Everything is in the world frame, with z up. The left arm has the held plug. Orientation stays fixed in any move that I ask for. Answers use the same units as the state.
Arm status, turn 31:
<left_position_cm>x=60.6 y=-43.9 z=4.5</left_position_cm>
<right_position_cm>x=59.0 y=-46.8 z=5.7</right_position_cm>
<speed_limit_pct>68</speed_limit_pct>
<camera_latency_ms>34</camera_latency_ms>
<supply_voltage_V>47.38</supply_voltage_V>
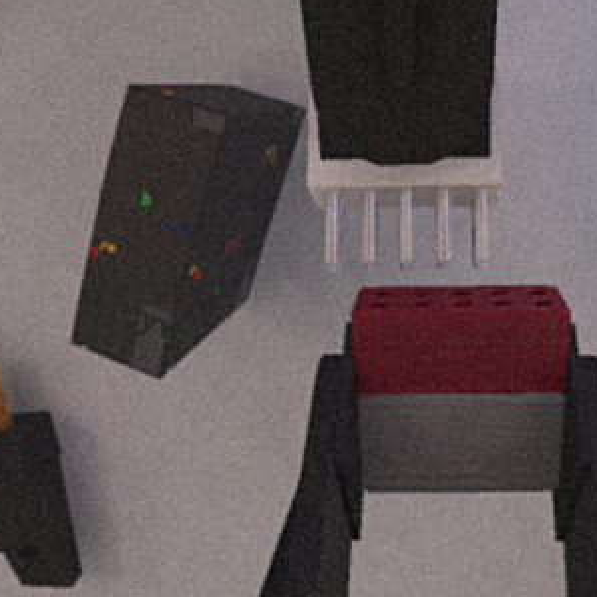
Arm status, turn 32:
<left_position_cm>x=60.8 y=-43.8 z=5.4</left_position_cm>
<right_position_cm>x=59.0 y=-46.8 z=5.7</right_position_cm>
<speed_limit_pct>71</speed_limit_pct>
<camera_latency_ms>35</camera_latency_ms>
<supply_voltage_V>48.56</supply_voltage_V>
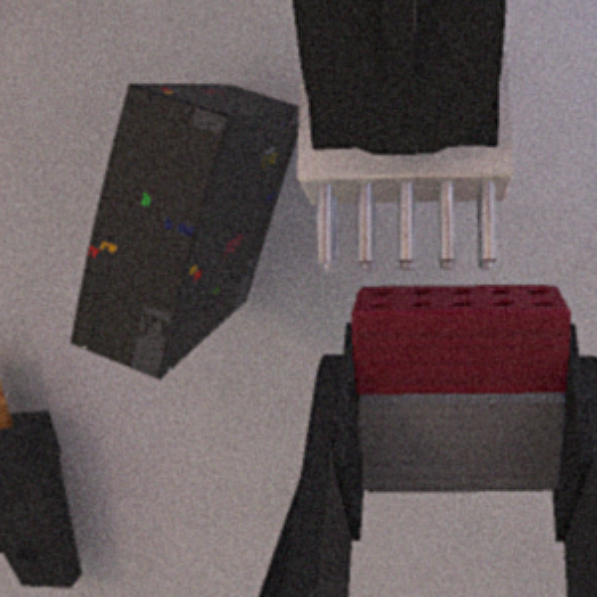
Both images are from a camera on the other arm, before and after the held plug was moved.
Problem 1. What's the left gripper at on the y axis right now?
-43.8 cm

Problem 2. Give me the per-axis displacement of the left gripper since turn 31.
x=0.2 y=0.1 z=0.9

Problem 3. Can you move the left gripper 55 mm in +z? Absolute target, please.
x=60.8 y=-43.8 z=10.9
